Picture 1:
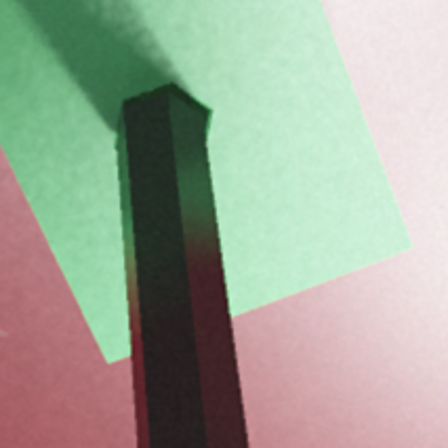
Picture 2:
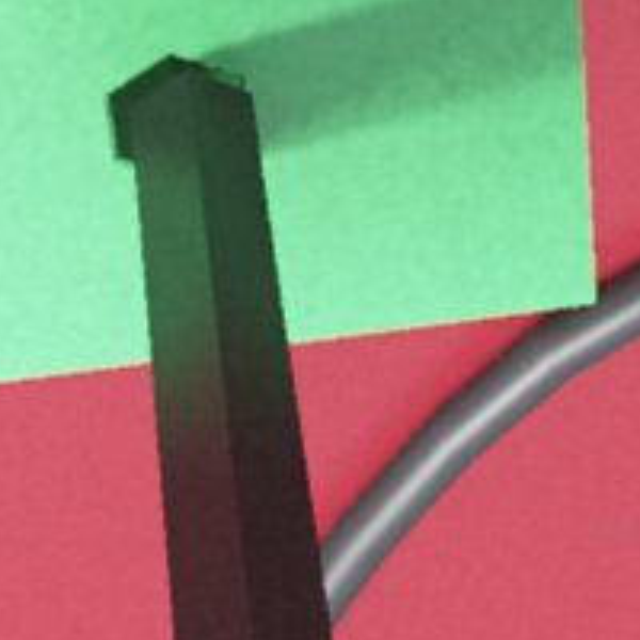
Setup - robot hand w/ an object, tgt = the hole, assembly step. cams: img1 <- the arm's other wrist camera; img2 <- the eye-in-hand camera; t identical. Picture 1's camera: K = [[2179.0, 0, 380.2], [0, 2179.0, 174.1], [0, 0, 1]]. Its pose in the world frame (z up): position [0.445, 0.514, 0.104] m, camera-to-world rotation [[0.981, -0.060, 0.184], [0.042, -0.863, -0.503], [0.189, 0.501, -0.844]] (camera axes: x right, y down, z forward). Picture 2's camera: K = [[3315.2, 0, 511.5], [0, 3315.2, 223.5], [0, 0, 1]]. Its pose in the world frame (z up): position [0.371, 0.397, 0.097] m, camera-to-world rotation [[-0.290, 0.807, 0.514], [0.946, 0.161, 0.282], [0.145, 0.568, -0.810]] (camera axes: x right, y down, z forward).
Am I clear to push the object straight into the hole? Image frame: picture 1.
No. Swing the object's rear end 3° right, pivoting on its tip. Move the object 1 mm to the far side. Then slide it straight in.
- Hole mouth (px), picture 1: (163, 128)
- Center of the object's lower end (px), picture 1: (159, 131)
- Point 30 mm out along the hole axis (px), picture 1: (209, 339)
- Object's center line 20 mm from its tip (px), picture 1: (174, 272)
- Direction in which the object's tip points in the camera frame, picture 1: [-0.14, -0.52, 0.84]
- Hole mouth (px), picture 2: (179, 120)
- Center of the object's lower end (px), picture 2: (194, 130)
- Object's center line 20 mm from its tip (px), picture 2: (219, 343)
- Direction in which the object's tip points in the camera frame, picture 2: [-0.14, -0.52, 0.84]
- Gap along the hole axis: 1 mm
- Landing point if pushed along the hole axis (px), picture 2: (192, 115)
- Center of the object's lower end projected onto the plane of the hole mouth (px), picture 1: (157, 122)
